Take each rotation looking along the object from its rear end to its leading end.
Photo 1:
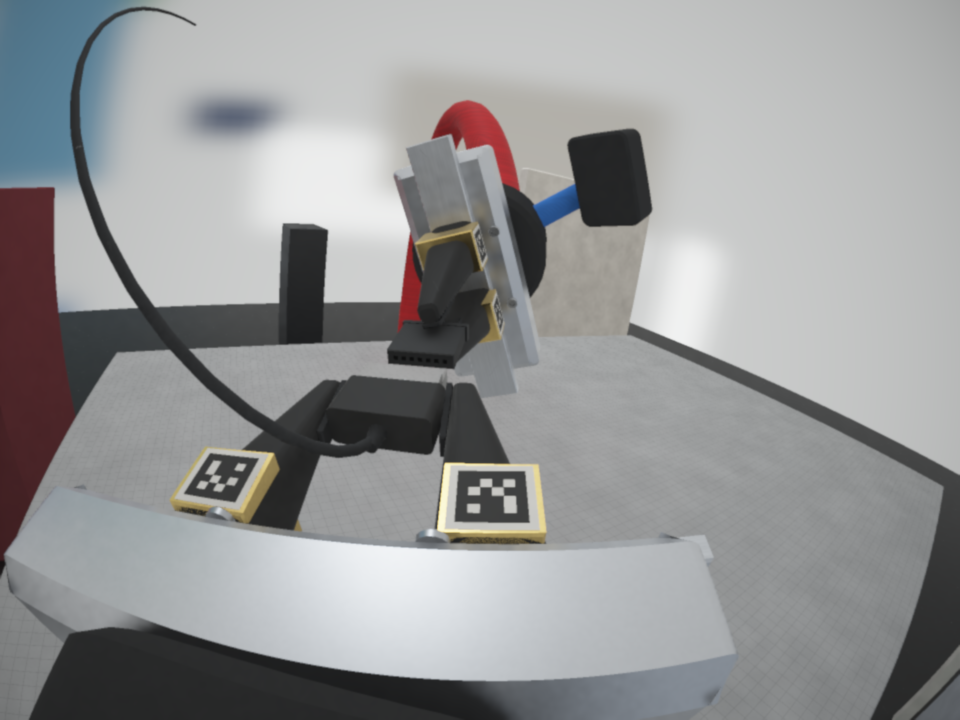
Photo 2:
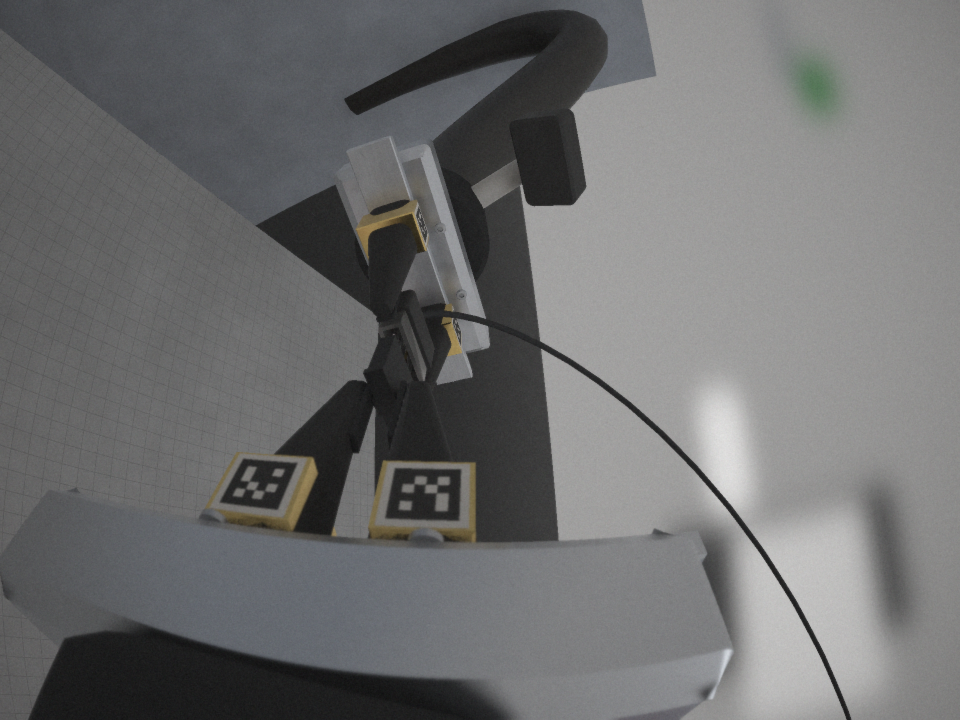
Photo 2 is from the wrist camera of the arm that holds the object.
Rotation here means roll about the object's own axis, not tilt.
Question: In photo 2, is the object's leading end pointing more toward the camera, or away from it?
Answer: away
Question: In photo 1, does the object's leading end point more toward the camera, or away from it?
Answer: toward
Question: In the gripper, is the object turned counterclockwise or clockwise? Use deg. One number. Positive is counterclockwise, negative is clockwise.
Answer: 15.1
